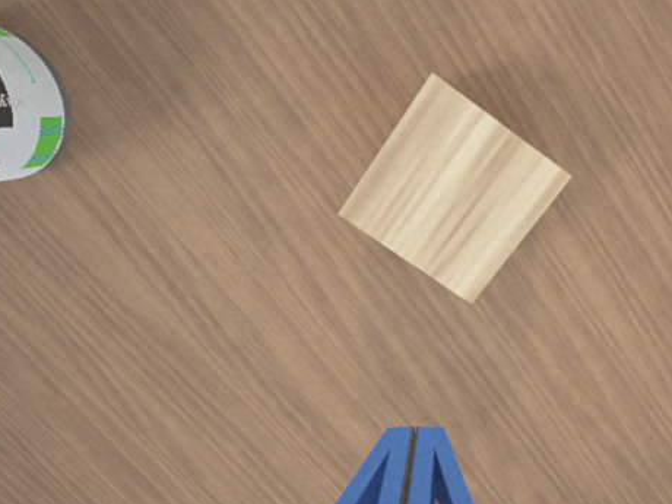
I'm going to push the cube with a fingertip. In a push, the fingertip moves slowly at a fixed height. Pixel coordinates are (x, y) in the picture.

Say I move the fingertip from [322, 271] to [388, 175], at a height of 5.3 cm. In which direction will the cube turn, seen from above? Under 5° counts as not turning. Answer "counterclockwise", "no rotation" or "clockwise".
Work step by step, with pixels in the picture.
In the picture, it goes mostly up.
The center of mass is at [454, 182]. Projected to the push's height, it's at [453, 190].
The push's line passes left of the center of mass.
Pushing up, left of the center of mass, turns it clockwise.
Answer: clockwise
